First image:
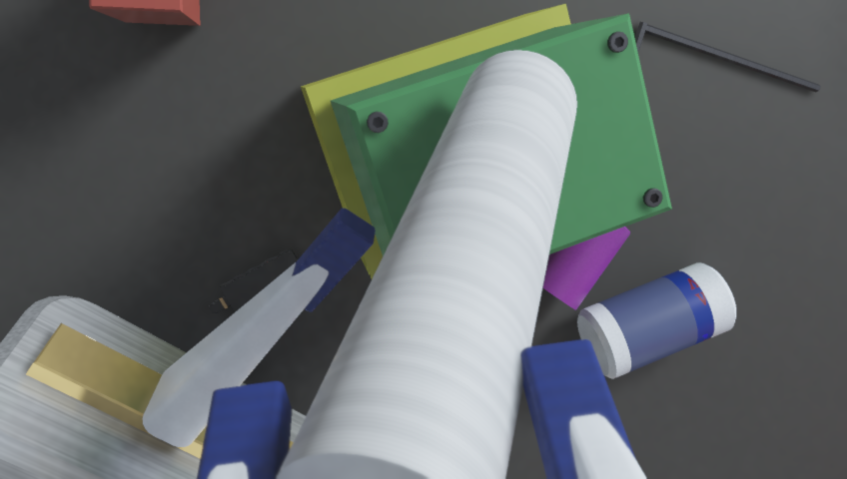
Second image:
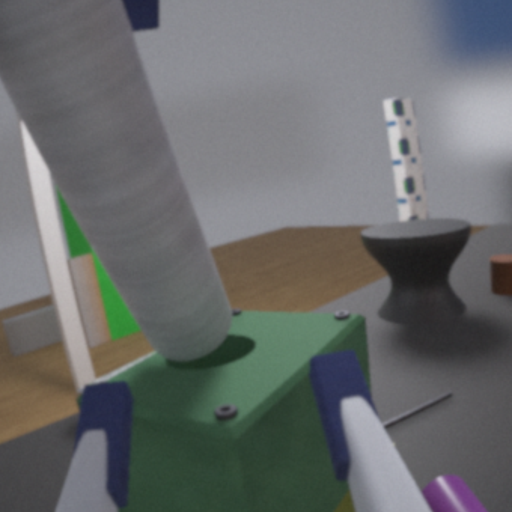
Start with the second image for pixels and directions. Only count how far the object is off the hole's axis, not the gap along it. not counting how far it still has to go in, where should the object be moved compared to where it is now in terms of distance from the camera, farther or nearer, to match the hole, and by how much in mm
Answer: nearer, 6 mm
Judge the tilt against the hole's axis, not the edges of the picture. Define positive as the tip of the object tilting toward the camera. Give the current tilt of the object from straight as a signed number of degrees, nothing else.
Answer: -35
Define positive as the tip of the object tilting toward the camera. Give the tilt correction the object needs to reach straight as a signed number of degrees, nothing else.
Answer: 35
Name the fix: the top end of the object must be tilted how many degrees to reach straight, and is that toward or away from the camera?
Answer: 35 degrees away from the camera
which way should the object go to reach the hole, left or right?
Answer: right
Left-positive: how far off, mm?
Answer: 4 mm
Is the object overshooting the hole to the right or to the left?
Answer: left
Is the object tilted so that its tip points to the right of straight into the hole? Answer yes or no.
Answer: yes
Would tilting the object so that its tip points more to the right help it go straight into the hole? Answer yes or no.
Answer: no
